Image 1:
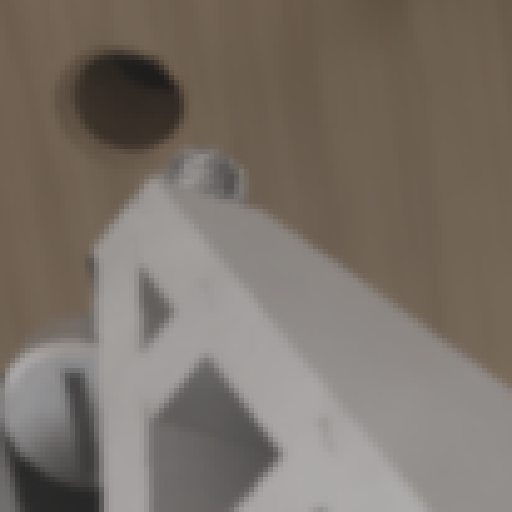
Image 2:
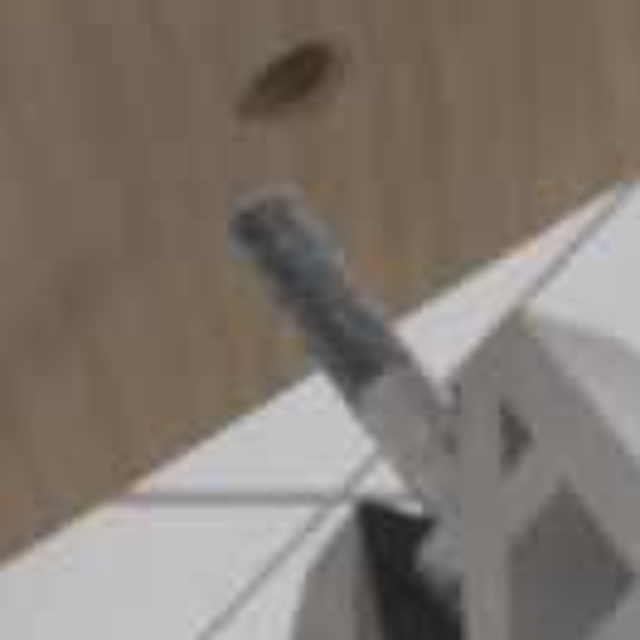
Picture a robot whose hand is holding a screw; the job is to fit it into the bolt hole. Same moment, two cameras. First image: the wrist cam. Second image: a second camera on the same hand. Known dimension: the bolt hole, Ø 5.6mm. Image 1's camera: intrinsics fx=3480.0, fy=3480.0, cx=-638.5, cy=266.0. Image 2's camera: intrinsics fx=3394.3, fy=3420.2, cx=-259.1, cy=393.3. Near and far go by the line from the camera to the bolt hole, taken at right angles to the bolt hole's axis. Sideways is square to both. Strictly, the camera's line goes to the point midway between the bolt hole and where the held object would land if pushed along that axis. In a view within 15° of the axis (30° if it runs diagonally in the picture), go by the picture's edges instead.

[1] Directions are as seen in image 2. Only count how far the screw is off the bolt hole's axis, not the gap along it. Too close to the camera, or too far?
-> Too close.
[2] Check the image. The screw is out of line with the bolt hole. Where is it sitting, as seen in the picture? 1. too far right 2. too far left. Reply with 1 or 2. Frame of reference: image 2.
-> 2
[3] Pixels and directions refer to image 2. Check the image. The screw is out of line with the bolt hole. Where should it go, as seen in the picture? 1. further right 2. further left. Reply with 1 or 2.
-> 1
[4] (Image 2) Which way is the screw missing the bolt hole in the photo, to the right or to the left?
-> It's missing it to the left.
